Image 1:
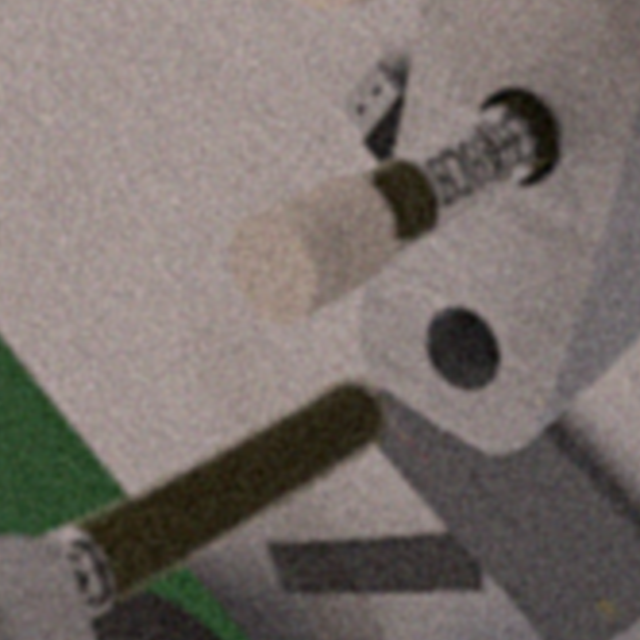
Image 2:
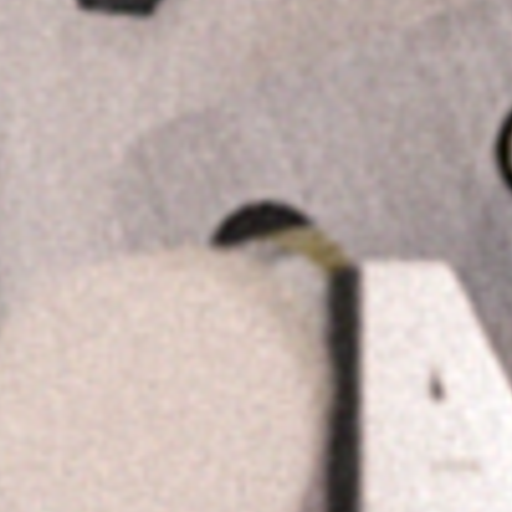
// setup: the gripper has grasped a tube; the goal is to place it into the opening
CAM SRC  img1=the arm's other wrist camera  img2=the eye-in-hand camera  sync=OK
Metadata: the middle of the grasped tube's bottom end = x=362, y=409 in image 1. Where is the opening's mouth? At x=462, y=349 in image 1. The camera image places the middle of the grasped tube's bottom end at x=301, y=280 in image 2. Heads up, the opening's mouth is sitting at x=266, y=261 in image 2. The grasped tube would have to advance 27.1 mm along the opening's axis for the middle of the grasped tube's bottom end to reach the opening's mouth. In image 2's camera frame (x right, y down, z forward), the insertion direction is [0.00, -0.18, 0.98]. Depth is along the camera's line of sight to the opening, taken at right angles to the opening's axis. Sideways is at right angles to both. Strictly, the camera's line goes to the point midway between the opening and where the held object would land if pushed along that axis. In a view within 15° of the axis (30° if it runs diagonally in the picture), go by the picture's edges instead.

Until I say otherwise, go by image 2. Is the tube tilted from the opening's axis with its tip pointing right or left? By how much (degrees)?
0°
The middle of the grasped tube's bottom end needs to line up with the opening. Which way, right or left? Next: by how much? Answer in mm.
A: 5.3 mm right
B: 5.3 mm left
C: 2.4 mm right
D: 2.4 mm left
B
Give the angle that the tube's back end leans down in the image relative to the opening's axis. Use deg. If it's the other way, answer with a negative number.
-1
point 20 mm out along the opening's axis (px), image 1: x=377, y=408
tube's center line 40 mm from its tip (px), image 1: x=108, y=555
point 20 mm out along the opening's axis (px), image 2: x=250, y=275
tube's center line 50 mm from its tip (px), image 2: x=248, y=331
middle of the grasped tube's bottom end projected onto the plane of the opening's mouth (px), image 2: x=316, y=260
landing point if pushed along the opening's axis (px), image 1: x=481, y=326
